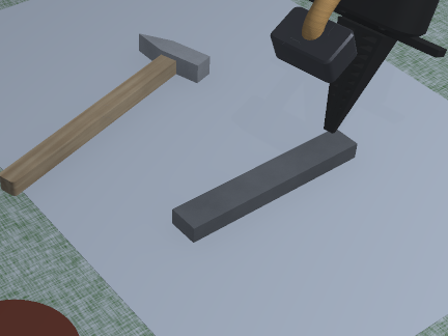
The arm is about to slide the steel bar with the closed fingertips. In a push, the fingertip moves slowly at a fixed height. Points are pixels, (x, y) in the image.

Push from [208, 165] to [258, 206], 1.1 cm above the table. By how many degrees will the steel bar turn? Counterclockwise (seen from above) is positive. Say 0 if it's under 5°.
23
